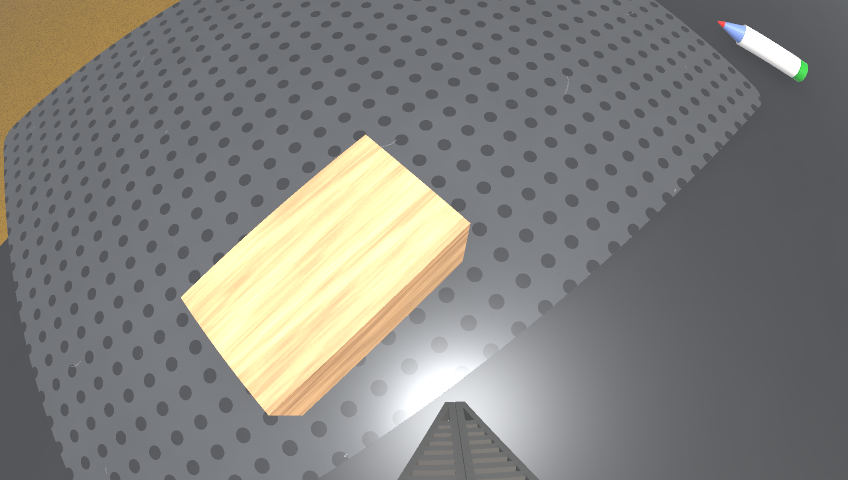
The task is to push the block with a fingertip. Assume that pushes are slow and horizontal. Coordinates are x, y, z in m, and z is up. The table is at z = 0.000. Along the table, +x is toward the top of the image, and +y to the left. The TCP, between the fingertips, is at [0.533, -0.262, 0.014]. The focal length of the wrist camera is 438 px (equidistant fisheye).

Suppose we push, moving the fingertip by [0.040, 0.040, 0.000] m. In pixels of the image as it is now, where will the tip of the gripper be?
[357, 308]

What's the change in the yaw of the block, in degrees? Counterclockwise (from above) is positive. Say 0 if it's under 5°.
0
